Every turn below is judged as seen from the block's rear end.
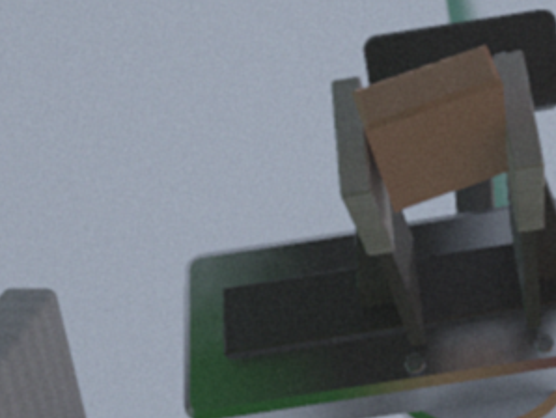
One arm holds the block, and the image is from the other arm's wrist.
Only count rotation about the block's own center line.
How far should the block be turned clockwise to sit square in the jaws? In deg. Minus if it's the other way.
-12
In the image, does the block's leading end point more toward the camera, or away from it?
toward
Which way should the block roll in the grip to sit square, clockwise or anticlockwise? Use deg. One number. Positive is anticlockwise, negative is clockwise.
12
